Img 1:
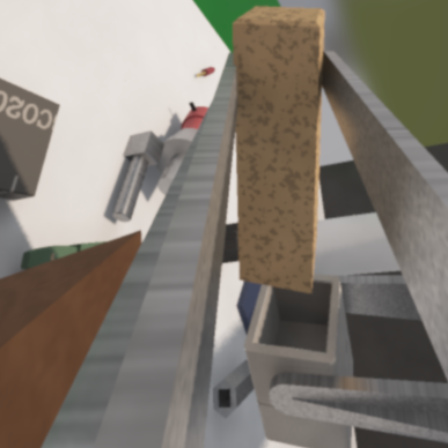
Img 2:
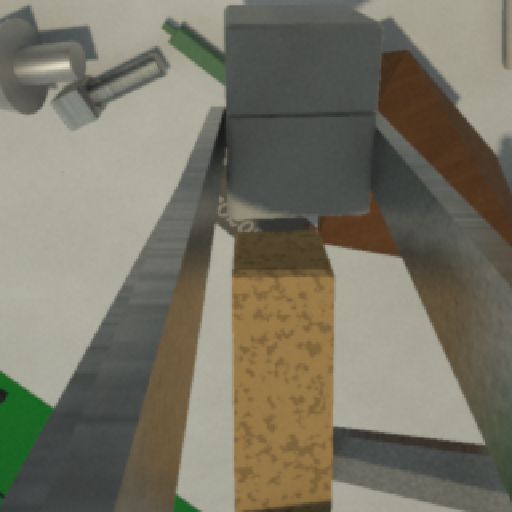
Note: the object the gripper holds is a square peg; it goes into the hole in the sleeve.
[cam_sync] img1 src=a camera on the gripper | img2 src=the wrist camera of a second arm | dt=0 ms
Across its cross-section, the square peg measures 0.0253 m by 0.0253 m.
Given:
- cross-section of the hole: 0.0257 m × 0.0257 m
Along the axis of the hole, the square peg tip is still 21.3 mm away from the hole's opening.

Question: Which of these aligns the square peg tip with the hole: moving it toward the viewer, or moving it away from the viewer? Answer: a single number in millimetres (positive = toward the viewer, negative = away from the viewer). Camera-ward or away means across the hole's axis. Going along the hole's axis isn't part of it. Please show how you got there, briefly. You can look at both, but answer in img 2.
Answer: Img 2: tip at (280, 249), hole at (290, 182)
Img 1: tip at (281, 258), hole at (295, 310)
Let g be the gap along the axis, d the offset away from img 2's camera, and s the offset to the right in img 2
s ≈ -2.3 mm
In img 2 it looks 17.9 mm out along the axis: 0.88 g - 0.47 d = 17.9
In img 1 it looks -1.5 mm across the axis (right is positive): -0.97 d - 0.23 s = -1.5
Solving: g = 21.5 mm, d = 2.1 mm
So: 2.1
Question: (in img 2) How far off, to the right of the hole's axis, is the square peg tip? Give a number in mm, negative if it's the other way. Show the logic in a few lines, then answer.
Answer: Tip at (280, 249), hole at (290, 182)
Gap along the axis ≈ 21.3 mm
Pushed straight in, it lands at (281, 178)
Its miss has a component of 9.2 px to the left
Scale that way ≈ 3.92 px/mm
Offset = 9.2 / 3.92 = 2.3 mm
So: -2.3
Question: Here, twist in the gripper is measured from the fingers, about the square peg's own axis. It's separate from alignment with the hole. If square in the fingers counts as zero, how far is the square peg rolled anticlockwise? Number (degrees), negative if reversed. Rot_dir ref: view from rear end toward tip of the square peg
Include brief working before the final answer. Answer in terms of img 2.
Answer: Across its tip, its midline runs from (237, 249) to (322, 248)
Square in the fingers, that would run from (239, 245) to (322, 253)
So it's rolled about 14° clockwise
So: -14
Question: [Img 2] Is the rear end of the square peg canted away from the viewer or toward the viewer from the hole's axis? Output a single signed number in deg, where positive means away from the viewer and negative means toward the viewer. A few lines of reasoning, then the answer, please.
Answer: Tip at (280, 249)
50 mm back along its center line: (279, 418)
If it were straight, that would be at (277, 392)
The difference has a component of 27.5 px toward the viewer
At about 3.14 px/mm, that's 27.5 / 3.14 = 8.8 mm
Its rear end leans asin(8.8 / 50) = 10° that way, so its tip points away from the viewer
So: -10
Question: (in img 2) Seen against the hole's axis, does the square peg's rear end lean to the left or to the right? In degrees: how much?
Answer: right, 1 deg
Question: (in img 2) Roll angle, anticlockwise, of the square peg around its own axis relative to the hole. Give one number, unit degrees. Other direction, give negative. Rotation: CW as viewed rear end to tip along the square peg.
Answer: 3
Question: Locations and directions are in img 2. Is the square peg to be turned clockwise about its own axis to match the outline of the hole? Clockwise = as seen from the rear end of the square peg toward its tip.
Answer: yes
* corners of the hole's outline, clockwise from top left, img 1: (271, 277), (331, 282), (325, 351), (253, 341)
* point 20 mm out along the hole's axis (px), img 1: (286, 266)
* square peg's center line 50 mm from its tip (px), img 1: (281, 139)
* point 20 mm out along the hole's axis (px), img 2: (288, 250)
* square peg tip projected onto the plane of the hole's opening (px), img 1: (290, 304)
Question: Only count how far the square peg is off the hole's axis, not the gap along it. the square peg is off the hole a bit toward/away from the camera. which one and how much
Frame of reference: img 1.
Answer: away, 2.8 mm
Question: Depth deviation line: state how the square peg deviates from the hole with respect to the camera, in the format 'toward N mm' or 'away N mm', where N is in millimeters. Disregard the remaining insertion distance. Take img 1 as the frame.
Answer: away 2.8 mm
